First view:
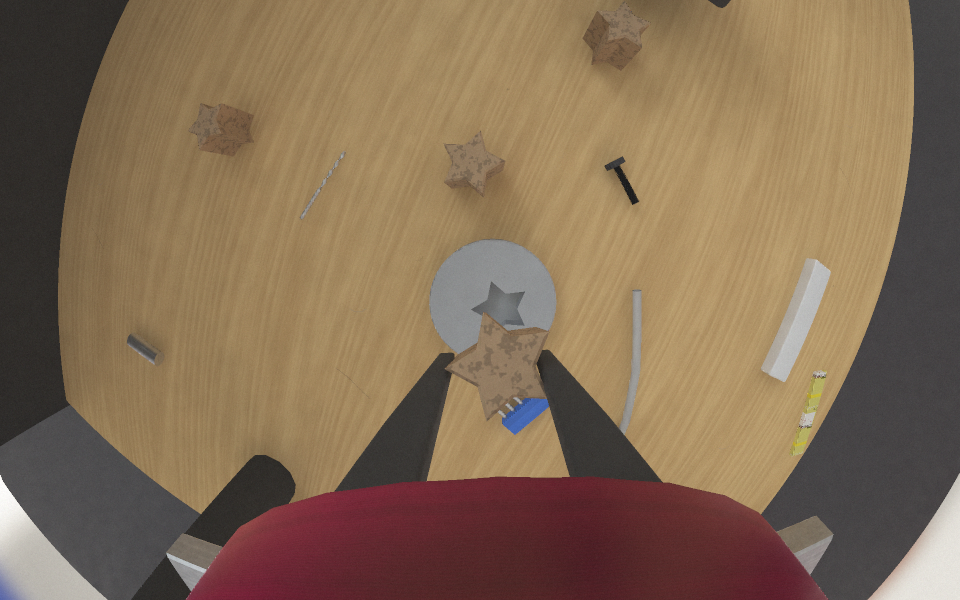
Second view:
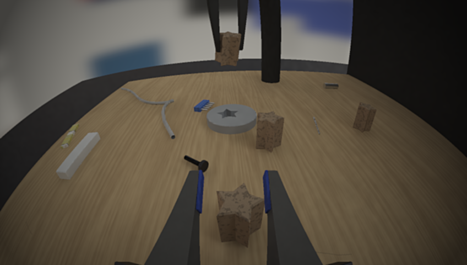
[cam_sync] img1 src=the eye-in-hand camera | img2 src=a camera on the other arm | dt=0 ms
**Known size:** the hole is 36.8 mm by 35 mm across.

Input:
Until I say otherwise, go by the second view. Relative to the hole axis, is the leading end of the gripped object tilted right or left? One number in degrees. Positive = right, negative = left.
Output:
-6
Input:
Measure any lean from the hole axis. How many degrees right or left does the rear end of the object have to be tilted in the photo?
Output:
6° left.
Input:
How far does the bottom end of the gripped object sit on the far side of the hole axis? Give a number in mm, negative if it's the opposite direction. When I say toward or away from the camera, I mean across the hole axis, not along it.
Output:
0.5
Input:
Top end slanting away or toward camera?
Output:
toward
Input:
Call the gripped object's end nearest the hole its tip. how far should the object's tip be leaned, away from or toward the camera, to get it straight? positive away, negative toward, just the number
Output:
-13°
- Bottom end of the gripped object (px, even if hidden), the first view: [500, 353]
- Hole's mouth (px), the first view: [500, 309]
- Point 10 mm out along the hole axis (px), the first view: [501, 312]
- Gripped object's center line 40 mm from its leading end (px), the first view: [502, 366]
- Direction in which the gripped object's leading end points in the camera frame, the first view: [0.02, 0.04, 1.00]
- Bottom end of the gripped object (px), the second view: [227, 62]
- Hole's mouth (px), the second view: [227, 113]
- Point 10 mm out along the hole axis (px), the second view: [227, 107]
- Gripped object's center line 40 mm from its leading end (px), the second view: [229, 36]
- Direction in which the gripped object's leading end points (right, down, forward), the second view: [-0.09, 0.72, 0.69]
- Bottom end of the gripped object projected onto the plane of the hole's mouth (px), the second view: [229, 113]
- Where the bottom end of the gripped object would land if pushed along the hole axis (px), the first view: [497, 308]
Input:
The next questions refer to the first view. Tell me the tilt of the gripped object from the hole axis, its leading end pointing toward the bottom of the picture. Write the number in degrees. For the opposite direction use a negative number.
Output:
14
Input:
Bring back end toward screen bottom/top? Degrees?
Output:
Toward screen bottom, 14°
